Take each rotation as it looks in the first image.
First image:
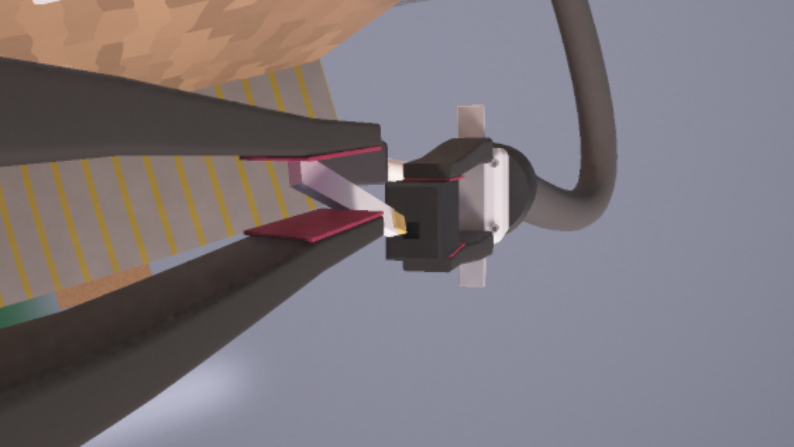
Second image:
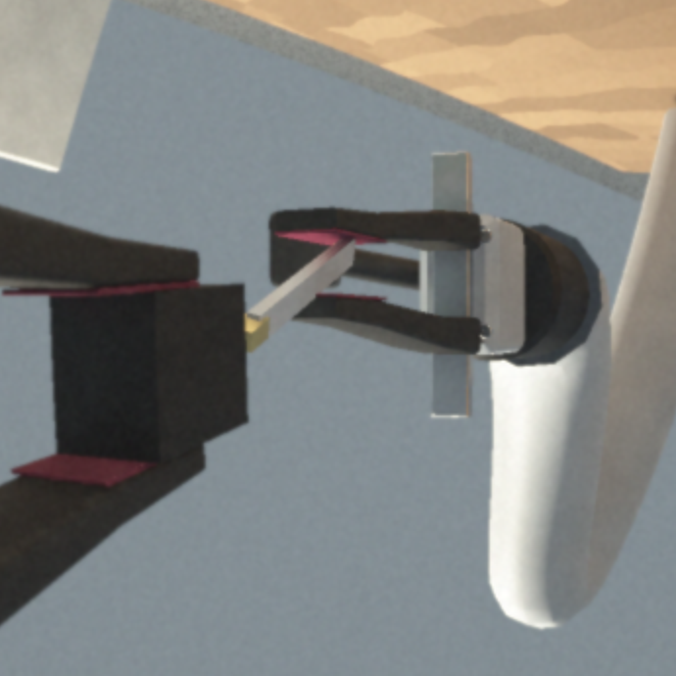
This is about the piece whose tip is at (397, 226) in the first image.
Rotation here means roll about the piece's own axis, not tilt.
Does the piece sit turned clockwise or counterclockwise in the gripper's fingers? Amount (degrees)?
Counterclockwise, 16.4°

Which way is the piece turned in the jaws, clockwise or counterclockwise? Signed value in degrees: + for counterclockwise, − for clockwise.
16.4
